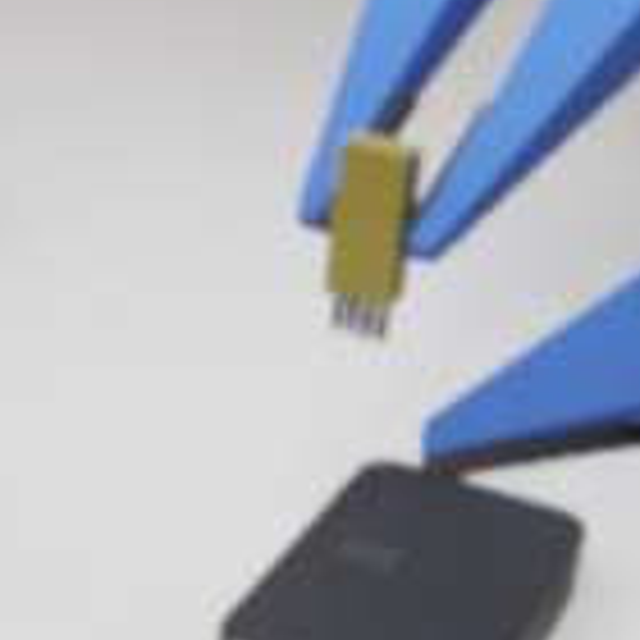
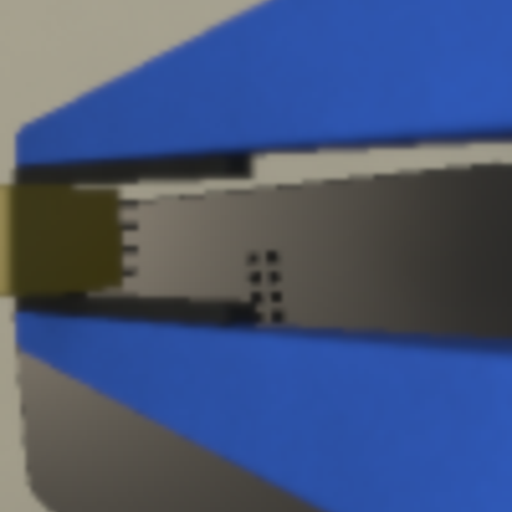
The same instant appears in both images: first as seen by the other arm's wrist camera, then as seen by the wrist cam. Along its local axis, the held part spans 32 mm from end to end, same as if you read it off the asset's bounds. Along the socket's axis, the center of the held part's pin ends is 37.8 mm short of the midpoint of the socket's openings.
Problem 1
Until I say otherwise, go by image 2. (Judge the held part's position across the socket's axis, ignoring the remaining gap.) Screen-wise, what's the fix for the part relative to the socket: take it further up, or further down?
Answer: Take it further down on the screen.

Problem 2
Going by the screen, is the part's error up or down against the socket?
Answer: The error is up on the screen.

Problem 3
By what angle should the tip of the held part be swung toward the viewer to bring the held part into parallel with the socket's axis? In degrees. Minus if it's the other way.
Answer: 0.0
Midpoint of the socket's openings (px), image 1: (369, 555)
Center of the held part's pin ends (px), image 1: (357, 335)
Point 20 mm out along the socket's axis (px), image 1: (385, 446)
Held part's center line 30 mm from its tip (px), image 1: (381, 153)
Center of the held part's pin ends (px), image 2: (125, 237)
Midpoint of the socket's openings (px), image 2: (265, 287)
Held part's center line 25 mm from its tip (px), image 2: (16, 239)
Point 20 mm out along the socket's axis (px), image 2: (201, 292)
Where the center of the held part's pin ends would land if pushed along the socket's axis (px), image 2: (255, 235)
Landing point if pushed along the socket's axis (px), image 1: (329, 545)

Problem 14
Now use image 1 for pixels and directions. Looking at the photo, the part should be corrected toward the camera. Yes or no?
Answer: Yes

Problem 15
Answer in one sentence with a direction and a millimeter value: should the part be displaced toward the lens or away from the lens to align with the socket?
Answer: It should be displaced 1.2 mm toward the lens.
